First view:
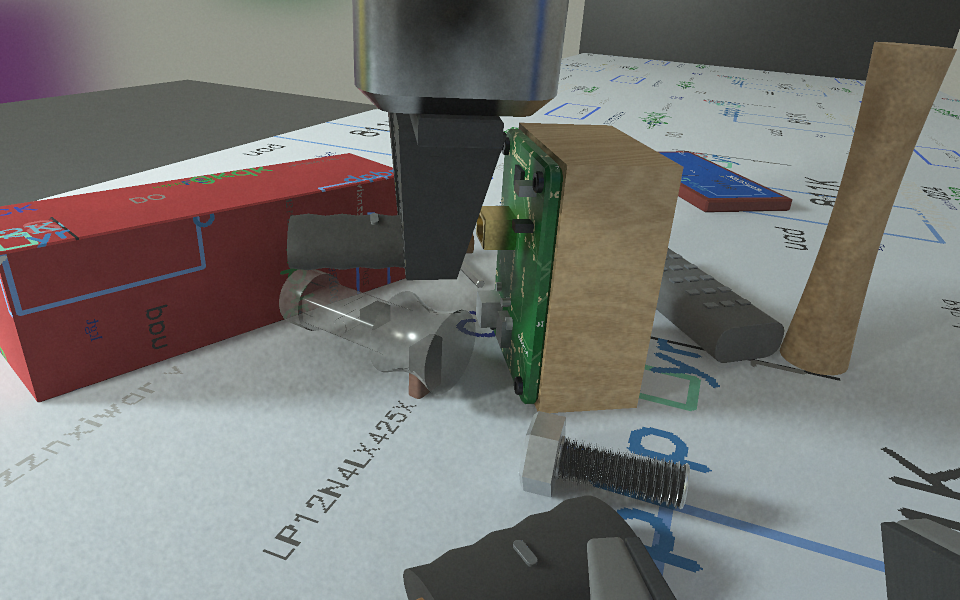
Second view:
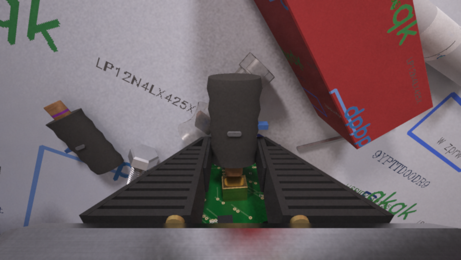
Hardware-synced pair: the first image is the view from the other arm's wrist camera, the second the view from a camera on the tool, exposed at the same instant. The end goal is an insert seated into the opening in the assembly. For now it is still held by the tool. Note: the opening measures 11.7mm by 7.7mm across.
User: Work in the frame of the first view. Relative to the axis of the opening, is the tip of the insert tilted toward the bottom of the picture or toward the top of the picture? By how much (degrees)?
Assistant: 0°

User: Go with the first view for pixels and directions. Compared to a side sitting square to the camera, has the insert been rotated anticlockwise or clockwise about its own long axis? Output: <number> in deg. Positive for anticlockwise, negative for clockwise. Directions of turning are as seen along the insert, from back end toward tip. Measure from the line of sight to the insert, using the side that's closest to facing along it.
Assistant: -26

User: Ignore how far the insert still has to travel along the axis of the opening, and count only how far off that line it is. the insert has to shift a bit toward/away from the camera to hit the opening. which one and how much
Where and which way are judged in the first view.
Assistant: toward, 1.5 mm

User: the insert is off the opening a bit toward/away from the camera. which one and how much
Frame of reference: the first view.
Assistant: away, 1.5 mm
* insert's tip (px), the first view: [471, 240]
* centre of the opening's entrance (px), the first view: [479, 227]
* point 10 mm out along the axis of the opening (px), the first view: [449, 227]
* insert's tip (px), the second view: [233, 172]
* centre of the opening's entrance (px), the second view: [234, 181]
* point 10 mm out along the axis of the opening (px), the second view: [234, 167]
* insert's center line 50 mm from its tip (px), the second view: [234, 91]
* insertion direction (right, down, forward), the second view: [0.00, 0.88, 0.48]
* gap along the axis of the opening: 0.25 cm
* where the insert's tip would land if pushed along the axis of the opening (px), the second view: [233, 176]
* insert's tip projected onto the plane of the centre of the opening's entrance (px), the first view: [479, 240]
